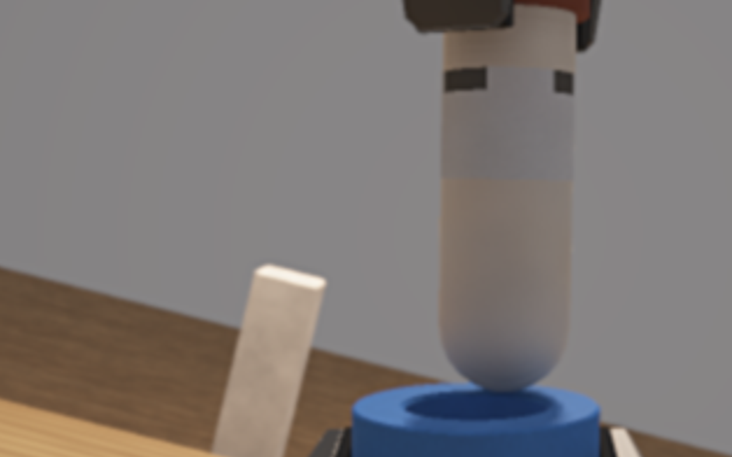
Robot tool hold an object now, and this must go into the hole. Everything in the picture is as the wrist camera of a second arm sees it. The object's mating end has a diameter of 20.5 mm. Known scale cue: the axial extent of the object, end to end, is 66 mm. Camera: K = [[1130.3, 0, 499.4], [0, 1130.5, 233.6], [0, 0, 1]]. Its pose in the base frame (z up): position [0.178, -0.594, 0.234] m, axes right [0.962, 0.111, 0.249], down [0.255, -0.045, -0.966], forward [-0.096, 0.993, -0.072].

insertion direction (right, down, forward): [0.00, 1.00, 0.05]
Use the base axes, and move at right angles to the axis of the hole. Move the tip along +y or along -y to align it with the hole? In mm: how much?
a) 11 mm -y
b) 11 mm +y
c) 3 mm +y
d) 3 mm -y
a
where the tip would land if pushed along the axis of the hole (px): (503, 390)
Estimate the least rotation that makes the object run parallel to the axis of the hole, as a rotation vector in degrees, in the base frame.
[1, -1, 0]
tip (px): (503, 389)
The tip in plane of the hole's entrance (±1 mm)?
yes
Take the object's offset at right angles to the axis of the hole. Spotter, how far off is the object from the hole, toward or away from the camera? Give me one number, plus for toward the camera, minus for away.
-11 mm
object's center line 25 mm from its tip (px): (505, 229)
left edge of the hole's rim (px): (404, 404)
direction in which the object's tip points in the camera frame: [-0.02, 1.00, 0.03]
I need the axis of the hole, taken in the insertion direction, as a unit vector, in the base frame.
[0.25, 0.00, -0.97]
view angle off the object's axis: 80 degrees
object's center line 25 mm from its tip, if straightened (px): (503, 229)
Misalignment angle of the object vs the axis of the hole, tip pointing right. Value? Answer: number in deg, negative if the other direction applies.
-1
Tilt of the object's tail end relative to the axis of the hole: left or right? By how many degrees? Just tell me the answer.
1 degree right
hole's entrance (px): (476, 404)
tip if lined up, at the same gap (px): (476, 403)
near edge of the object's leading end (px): (503, 391)
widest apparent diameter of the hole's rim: 143 px
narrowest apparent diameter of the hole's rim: 28 px
